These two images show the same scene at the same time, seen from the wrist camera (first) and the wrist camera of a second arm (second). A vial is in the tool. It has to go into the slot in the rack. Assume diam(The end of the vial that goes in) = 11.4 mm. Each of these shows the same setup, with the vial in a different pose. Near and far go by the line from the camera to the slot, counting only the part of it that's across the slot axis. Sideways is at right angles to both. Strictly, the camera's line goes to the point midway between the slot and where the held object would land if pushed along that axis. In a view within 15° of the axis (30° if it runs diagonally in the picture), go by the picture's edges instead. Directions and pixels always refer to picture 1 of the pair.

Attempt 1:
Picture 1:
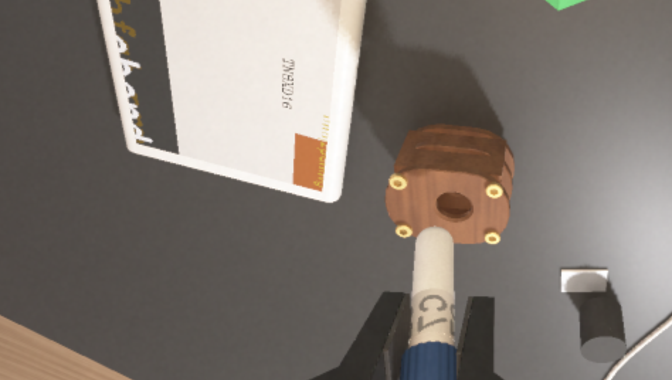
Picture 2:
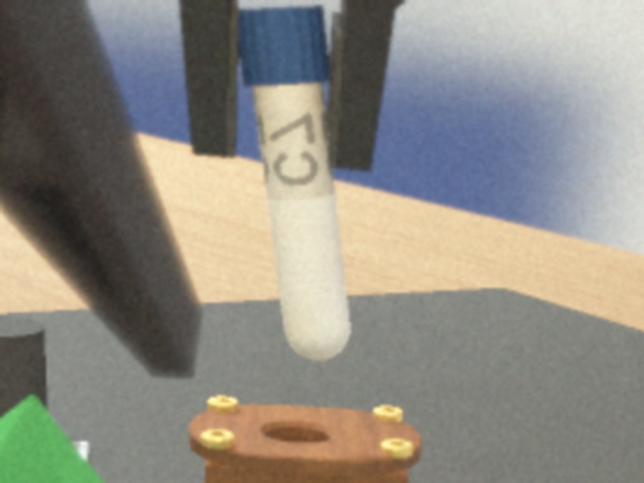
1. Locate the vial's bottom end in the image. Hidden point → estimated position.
[435, 232]
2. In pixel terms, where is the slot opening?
[453, 207]
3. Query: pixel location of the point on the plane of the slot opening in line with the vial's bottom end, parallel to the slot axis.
[442, 204]
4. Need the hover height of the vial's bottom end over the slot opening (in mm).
13.9

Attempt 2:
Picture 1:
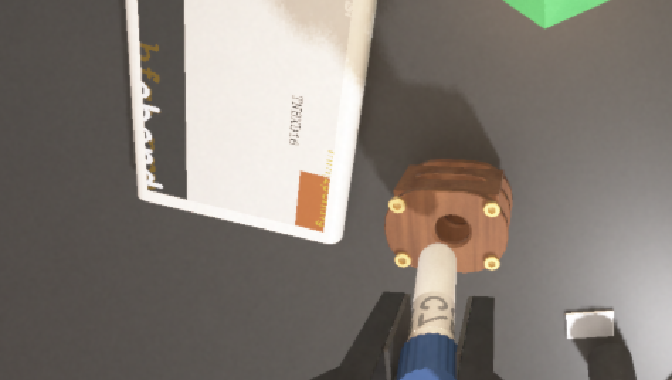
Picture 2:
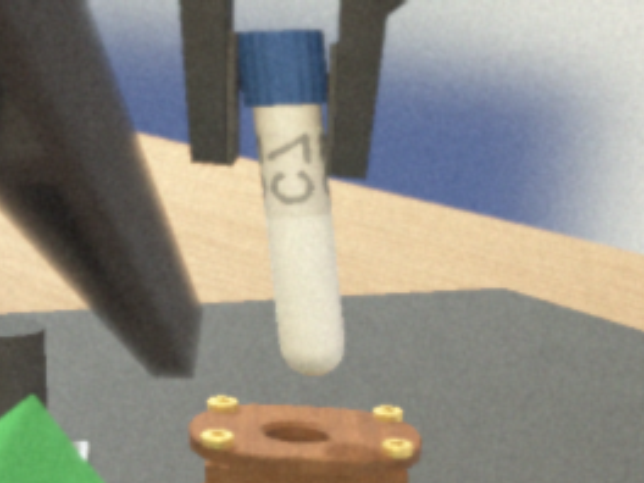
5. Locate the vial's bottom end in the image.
[438, 251]
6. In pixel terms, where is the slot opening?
[451, 230]
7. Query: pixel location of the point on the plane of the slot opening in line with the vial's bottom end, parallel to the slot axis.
[443, 235]
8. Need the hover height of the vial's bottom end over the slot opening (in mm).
10.4
